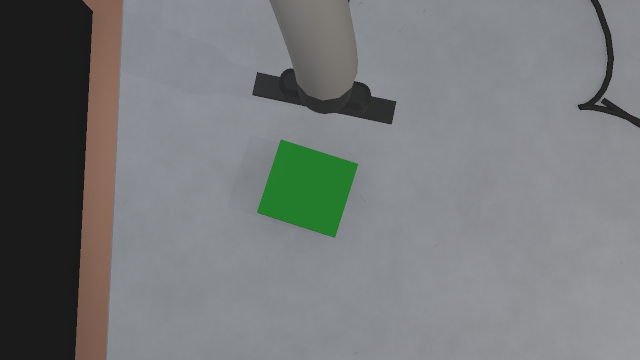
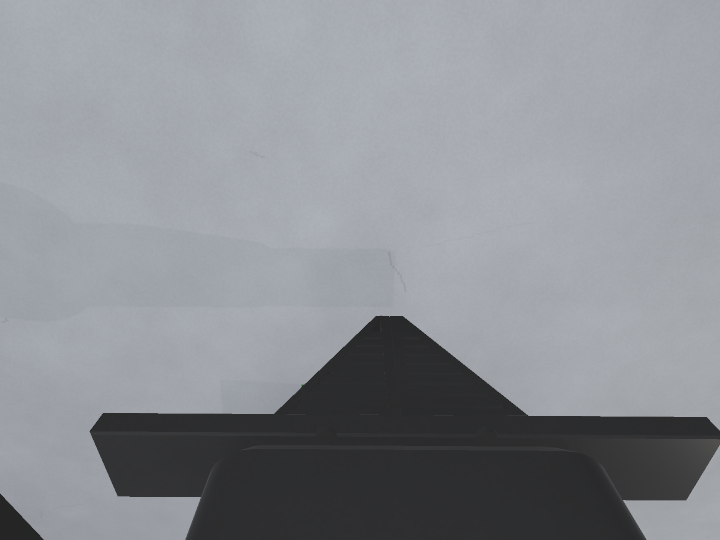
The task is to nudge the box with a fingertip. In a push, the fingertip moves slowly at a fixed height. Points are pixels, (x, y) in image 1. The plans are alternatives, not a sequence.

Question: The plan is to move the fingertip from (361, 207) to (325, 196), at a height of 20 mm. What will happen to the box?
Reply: It slides along with almost no turn.

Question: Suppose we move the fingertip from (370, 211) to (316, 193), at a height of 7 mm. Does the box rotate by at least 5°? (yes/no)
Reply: no

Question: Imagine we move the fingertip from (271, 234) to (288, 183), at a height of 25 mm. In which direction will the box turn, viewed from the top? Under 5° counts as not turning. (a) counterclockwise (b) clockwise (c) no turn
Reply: b

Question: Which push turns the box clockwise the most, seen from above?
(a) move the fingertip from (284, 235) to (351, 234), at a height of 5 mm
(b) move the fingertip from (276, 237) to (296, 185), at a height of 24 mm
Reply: (b)

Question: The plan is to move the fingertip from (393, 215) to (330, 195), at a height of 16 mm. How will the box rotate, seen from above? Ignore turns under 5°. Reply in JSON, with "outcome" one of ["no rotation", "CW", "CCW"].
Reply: {"outcome": "no rotation"}
